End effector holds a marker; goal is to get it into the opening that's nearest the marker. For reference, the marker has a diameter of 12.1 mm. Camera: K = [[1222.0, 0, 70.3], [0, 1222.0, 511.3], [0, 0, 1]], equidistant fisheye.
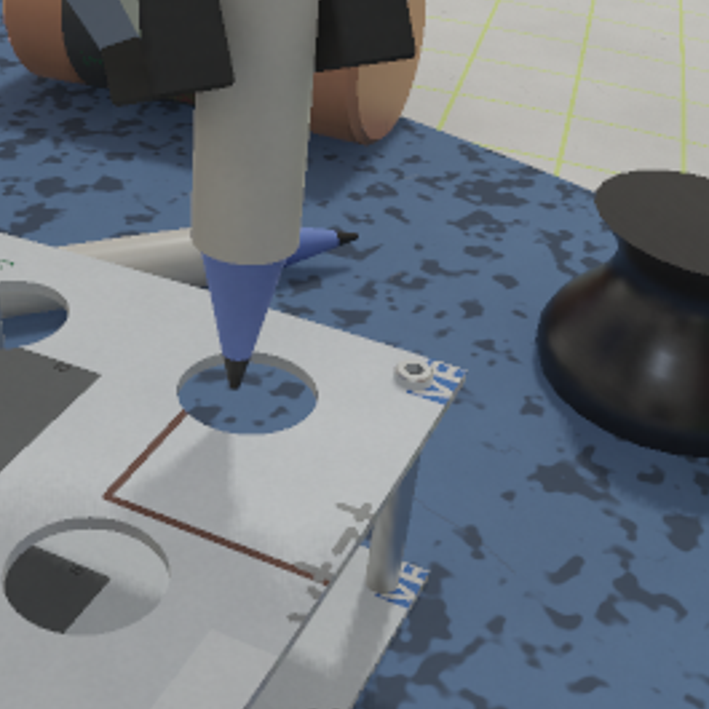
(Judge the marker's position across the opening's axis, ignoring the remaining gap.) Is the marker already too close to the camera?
Yes

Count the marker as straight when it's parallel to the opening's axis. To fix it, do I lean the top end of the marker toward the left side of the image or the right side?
Left side

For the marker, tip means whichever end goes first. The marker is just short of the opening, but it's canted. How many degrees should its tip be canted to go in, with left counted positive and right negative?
-2°

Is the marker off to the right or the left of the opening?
It's off to the left.
